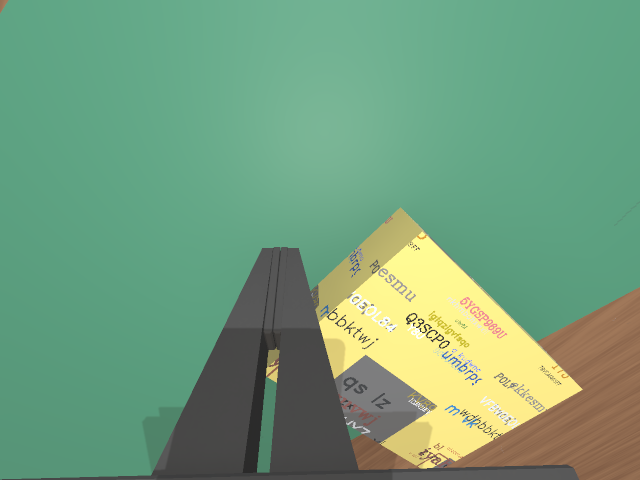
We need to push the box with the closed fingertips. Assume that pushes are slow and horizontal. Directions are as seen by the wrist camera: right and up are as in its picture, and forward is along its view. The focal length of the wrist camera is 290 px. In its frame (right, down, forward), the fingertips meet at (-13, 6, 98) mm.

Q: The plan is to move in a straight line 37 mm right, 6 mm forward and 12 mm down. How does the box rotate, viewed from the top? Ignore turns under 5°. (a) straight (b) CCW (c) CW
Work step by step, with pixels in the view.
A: The push goes from (281, 257) to (387, 288).
In the view, it goes mostly right.
The center of mass is at (417, 358). Projected to the push's height, it's at (420, 362).
The push's line passes above the center of mass.
Pushing right, above the center of mass, turns it clockwise.
Answer: c

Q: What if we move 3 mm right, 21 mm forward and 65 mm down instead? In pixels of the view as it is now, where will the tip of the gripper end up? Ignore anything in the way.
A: (294, 413)

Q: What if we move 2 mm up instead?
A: (281, 251)
